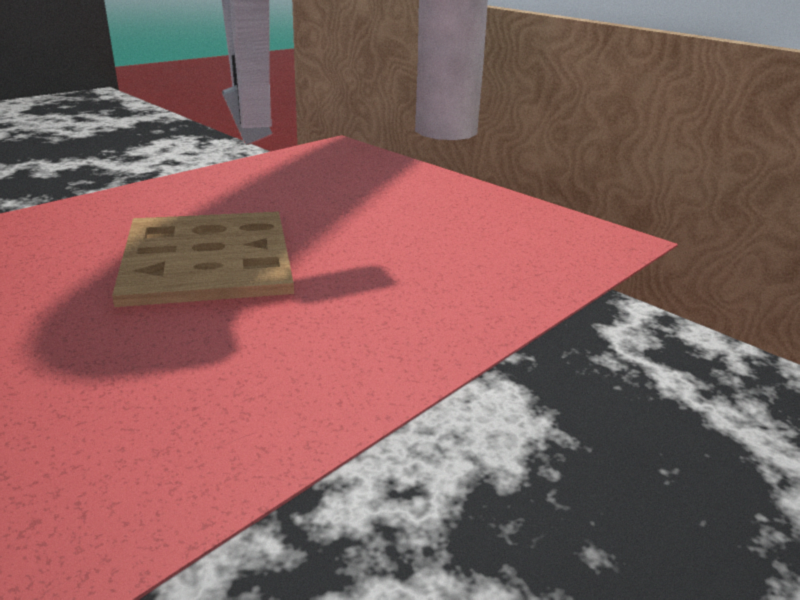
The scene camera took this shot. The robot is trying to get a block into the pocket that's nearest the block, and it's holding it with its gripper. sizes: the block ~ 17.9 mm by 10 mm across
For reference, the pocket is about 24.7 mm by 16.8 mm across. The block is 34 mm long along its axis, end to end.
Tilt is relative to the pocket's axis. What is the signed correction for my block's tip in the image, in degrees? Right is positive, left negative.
-20°
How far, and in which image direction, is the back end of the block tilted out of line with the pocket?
20° to the left
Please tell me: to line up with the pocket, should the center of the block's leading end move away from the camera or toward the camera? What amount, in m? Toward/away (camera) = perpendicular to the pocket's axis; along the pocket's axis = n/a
0.002 m toward
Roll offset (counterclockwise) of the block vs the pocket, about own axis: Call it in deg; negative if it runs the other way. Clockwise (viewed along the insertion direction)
8
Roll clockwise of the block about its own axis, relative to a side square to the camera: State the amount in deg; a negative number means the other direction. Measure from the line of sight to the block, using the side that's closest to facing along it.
-4
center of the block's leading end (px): [258, 138]
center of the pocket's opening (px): [261, 262]
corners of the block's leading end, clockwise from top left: [245, 142], [268, 132], [271, 135], [247, 145]
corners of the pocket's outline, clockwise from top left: [242, 258], [278, 256], [280, 266], [243, 269]
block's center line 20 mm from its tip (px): [245, 109]
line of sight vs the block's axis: 75°
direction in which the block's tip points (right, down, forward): [0.29, 0.80, 0.53]
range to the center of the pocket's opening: 48.7 cm
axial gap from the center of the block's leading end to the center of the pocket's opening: 0.086 m
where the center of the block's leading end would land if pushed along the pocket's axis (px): [266, 261]
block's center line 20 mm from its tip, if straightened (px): [256, 107]
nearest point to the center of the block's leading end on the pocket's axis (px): [252, 140]
